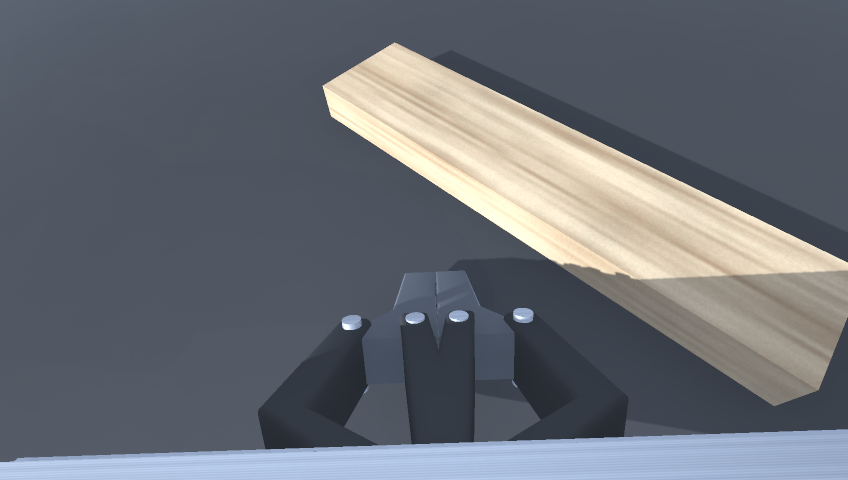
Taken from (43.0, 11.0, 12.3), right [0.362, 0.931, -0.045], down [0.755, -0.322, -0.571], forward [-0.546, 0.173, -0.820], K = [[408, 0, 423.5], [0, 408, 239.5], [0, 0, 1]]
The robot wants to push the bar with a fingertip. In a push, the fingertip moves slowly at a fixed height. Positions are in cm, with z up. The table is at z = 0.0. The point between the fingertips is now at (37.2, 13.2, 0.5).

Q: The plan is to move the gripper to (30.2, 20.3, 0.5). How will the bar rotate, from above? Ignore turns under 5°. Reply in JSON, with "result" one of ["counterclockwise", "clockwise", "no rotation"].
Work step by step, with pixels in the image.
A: The push goes from (435, 289) to (524, 106).
In the image, it goes mostly up.
The center of mass is at (532, 174). Projected to the push's height, it's at (531, 179).
The push's line passes left of the center of mass.
Pushing up, left of the center of mass, turns it clockwise.
Answer: {"result": "clockwise"}
